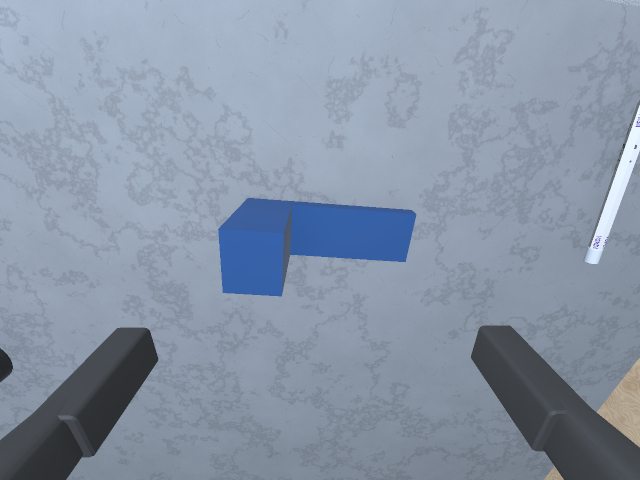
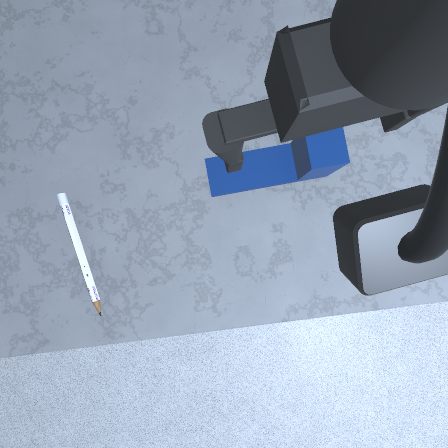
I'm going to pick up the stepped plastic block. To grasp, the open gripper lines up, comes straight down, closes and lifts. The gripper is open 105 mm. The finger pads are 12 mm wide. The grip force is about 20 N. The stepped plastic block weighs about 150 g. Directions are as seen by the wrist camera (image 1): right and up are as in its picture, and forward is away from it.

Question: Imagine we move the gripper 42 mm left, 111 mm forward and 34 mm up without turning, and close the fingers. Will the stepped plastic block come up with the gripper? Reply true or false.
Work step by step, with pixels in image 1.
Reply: Open fingertips: [190, 239] and [332, 239]
Their height above the table: 29 mm
Way in: clear.
The fingers overlap it by 43 mm from their tips.
Width at the pads: 37 mm
Once gripped, the pads press on it head-on.
Weight: about 150 g
Center of mass: [292, 238], 20 mm horizontally from the middle of where it's gripped
The pads can hold that.
Answer: true
